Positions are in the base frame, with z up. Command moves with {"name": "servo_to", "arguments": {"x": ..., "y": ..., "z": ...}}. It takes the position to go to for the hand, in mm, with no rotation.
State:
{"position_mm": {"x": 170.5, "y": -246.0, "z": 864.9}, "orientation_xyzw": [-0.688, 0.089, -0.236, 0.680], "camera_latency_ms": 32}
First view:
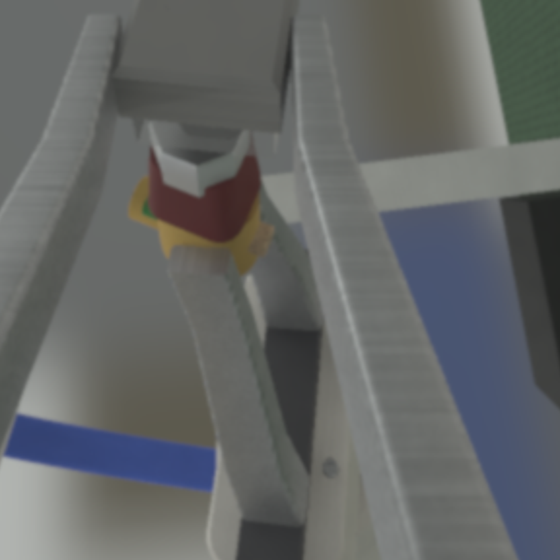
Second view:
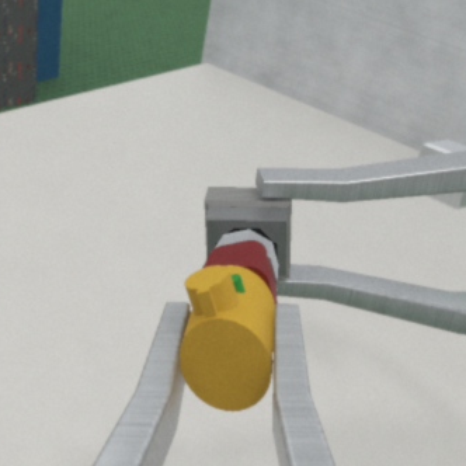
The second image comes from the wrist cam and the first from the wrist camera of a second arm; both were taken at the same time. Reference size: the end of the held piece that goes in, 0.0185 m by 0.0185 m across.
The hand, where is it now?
{"x": 170.5, "y": -246.0, "z": 864.9}

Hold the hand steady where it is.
{"name": "servo_to", "arguments": {"x": 170.5, "y": -246.0, "z": 864.9}}
